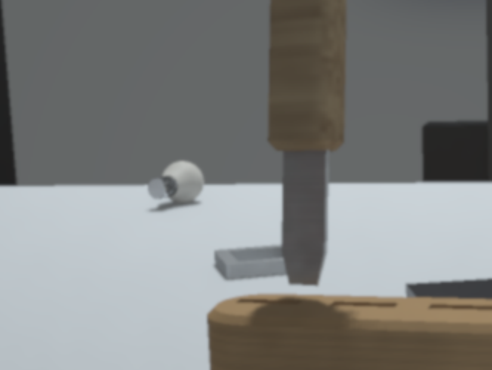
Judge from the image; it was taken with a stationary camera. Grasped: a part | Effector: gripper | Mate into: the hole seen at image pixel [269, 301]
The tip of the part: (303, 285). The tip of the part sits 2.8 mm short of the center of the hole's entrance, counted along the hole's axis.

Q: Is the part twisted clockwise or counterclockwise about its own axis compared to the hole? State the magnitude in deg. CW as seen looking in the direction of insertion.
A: 18.4° clockwise
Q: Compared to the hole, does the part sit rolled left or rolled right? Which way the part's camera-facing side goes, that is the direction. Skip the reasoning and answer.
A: left
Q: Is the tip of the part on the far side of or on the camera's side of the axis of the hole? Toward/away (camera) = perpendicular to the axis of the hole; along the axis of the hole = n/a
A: far side
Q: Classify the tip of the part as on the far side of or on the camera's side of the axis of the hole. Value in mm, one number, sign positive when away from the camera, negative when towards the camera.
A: +2.5
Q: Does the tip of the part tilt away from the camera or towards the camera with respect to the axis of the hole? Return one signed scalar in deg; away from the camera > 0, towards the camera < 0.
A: -9.3
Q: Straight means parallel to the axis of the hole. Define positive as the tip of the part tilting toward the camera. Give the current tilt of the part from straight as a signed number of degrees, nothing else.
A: 9.3
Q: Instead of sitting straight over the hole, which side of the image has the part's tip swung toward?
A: Left
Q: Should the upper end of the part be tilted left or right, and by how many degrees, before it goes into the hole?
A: Left, 3.5 degrees
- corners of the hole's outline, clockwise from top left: (235, 302), (241, 298), (303, 300), (297, 304)
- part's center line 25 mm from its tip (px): (305, 176)
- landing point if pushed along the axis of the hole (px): (304, 297)
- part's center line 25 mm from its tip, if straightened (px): (298, 177)
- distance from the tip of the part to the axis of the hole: 8.4 mm
